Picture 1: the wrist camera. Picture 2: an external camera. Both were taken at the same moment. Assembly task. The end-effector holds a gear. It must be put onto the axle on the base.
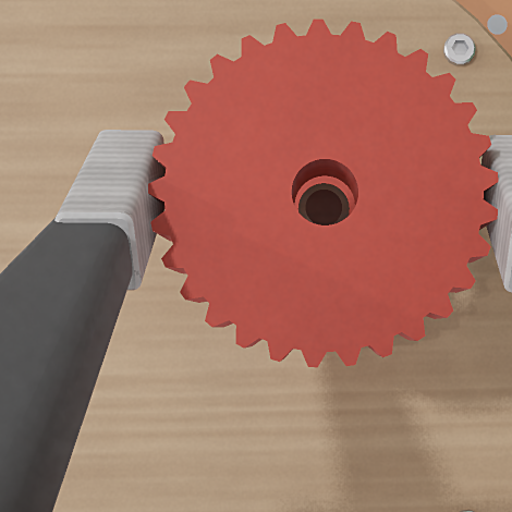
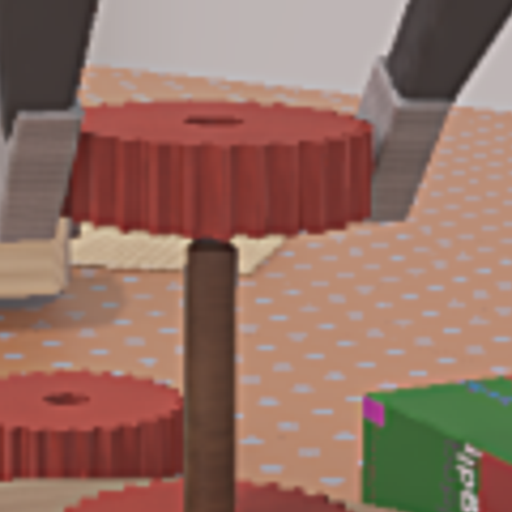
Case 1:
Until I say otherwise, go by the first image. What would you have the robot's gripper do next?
It's lined up and straight, so push it straight on.
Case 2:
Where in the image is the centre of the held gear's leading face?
(324, 205)
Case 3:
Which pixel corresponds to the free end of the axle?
(323, 207)
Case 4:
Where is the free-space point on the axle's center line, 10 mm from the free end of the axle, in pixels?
(323, 197)
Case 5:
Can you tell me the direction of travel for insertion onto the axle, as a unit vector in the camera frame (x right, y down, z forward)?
[-0.04, 0.03, 1.00]
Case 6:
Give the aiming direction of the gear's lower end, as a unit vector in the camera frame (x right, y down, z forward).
[-0.04, 0.03, 1.00]
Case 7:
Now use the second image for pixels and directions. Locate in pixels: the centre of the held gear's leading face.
(213, 209)
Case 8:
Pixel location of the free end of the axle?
(211, 239)
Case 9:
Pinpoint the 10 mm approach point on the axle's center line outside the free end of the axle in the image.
(211, 167)
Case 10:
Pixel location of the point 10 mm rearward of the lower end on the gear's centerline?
(214, 137)
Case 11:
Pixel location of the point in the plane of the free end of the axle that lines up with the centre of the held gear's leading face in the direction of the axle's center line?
(213, 239)
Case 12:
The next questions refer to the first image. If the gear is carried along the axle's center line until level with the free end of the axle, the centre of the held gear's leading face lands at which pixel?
(324, 210)
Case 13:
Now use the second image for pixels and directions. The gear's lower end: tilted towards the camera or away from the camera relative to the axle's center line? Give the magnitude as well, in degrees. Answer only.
0 degrees
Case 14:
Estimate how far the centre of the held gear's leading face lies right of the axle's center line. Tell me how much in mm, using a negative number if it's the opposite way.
0.3
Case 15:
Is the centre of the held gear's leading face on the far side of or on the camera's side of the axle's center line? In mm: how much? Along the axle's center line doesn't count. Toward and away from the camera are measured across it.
camera's side, 0.3 mm
